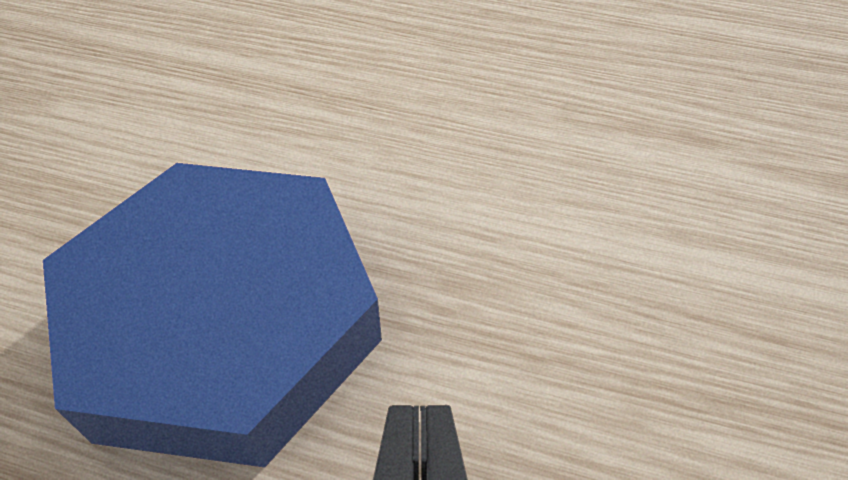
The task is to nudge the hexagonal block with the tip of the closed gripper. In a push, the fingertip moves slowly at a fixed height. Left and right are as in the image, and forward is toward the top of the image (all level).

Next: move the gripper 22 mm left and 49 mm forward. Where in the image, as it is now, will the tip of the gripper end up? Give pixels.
(327, 222)

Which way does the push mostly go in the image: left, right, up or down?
up

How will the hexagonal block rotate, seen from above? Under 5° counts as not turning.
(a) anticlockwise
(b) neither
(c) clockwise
a

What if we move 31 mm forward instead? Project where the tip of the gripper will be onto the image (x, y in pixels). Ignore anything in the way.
(420, 288)

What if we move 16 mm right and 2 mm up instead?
(507, 423)

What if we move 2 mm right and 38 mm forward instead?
(430, 263)
